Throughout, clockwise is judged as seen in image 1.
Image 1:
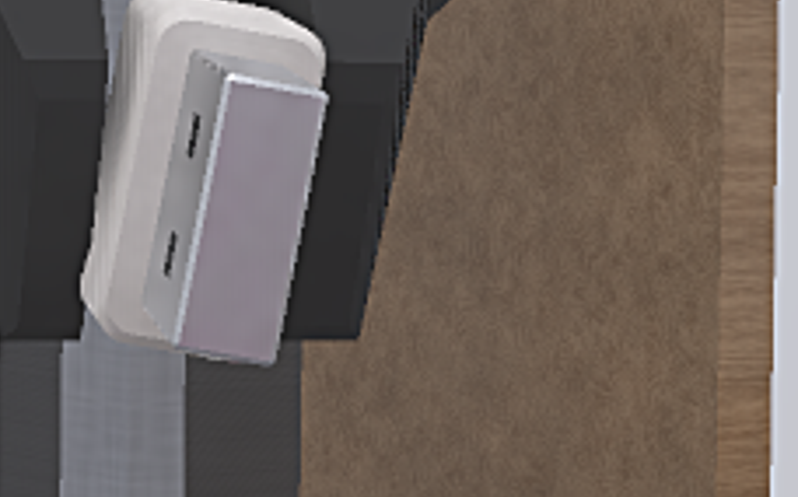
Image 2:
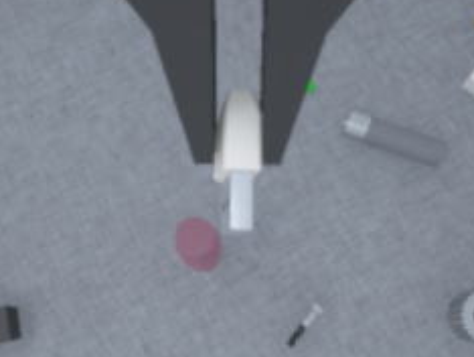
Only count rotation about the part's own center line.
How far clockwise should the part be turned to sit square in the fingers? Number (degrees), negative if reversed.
-10

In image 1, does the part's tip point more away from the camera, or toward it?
toward
